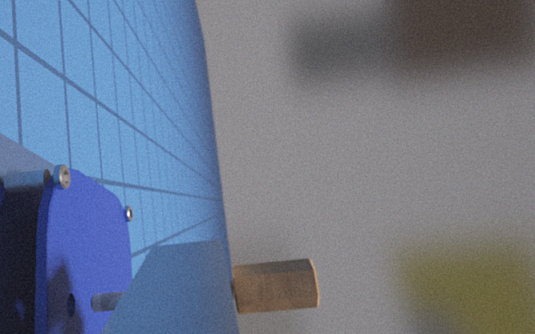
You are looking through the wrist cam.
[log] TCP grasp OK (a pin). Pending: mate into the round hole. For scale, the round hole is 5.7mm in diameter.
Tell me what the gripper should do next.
It's lined up and straight, so push it straight in.
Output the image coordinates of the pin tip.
(92, 303)
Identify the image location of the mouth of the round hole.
(71, 305)
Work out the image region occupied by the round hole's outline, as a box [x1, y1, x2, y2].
[66, 293, 75, 317]
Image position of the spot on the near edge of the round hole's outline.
(66, 305)
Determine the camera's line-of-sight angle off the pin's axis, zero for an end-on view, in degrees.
71
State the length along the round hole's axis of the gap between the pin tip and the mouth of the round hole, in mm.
5.2
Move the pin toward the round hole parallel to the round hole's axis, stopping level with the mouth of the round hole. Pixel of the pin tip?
(72, 305)
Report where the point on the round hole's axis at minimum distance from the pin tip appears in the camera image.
(91, 303)
